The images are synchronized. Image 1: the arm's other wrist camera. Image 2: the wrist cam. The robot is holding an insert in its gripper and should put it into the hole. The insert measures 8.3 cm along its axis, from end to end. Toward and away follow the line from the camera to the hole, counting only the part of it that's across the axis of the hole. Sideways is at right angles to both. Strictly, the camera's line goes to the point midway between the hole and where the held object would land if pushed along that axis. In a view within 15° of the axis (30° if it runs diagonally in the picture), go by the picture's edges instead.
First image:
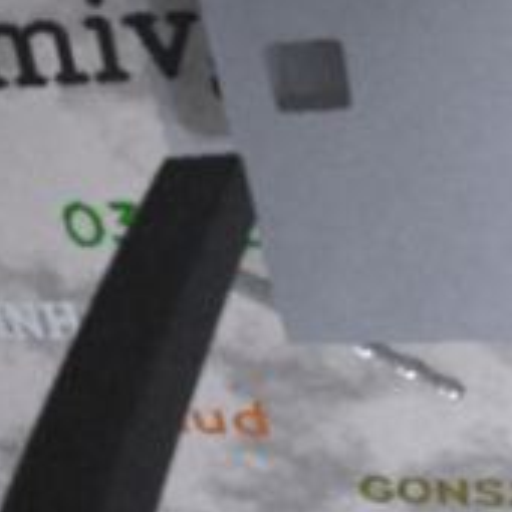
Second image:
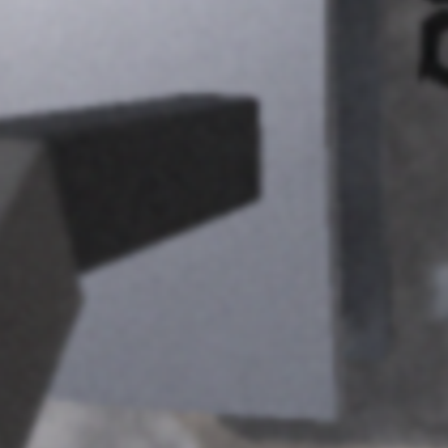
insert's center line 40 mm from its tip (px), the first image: (113, 420)
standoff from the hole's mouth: 26.5 mm
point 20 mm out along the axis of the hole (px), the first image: (276, 150)
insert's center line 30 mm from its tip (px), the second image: (102, 177)
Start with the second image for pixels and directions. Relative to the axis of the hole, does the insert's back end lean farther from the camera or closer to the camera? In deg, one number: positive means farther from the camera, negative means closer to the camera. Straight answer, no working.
0
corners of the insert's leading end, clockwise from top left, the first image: (159, 157), (241, 151), (259, 223), (181, 227)
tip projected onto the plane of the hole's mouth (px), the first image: (258, 88)
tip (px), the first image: (209, 190)
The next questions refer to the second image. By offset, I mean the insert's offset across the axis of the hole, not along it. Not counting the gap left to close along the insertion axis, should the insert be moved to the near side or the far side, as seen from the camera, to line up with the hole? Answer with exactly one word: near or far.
far
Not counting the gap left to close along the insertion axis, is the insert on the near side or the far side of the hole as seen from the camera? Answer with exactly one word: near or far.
near
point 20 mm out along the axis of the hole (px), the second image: (160, 156)
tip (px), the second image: (209, 149)
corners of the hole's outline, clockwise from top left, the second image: (169, 92), (260, 94), (263, 191), (171, 188)
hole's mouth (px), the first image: (308, 76)
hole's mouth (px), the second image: (215, 142)
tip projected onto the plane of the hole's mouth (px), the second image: (276, 131)
